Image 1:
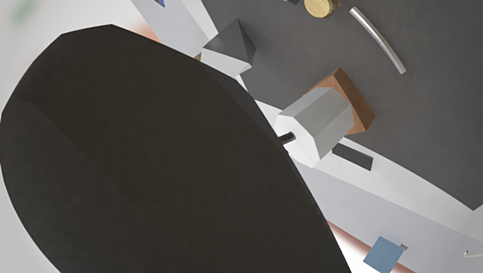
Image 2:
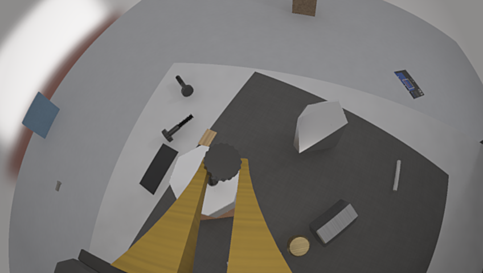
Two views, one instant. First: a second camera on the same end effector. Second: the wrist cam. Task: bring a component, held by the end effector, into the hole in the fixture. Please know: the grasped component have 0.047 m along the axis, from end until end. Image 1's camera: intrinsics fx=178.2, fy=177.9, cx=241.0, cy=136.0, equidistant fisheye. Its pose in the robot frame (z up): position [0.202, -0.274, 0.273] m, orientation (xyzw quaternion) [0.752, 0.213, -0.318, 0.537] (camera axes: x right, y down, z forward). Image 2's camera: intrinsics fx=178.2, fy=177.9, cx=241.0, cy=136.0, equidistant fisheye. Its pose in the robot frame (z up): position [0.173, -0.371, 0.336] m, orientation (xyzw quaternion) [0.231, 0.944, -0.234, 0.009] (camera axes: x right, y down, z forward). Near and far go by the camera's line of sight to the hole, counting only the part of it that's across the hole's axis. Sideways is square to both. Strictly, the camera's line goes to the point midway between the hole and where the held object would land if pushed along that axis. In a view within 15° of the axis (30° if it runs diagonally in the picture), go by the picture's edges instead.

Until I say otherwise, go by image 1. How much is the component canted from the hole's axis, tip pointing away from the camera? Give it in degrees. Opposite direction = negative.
4.7
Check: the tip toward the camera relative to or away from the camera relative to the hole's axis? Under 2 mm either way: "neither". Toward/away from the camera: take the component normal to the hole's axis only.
neither
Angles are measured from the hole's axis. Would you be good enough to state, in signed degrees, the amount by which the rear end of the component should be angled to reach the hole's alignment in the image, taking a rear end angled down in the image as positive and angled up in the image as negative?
+13.2°
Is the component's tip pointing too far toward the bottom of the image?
Yes
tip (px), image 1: (291, 136)
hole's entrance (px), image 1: (292, 135)
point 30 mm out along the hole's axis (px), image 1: (265, 156)
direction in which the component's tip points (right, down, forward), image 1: [0.91, -0.34, 0.25]
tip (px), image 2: (212, 180)
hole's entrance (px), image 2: (212, 181)
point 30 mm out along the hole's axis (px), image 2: (206, 169)
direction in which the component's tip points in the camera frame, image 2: [-0.26, 0.44, 0.86]
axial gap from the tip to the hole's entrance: 0.10 cm
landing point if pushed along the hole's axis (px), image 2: (212, 181)
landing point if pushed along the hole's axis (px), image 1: (292, 135)
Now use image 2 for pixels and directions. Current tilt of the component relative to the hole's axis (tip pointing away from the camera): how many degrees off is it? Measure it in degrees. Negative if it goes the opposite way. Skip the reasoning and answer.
7.5
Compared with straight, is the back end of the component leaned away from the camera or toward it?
Toward the camera
